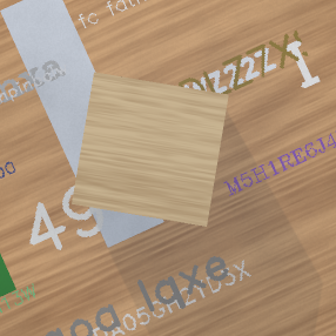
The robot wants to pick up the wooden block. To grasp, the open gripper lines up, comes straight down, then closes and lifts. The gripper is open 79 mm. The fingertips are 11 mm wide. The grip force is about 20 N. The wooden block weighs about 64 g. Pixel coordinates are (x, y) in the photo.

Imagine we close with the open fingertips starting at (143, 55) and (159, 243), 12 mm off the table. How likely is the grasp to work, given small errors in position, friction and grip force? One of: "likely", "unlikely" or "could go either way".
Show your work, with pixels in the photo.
Way in: clear.
The fingers overlap it by 28 mm from their tips.
Width at the pads: 56 mm
Once gripped, the pads press on it about 15° from head-on.
Weight: about 64 g
Center of mass: (152, 151), 1 mm horizontally from the middle of where it's gripped
The pads can hold that.
Answer: likely
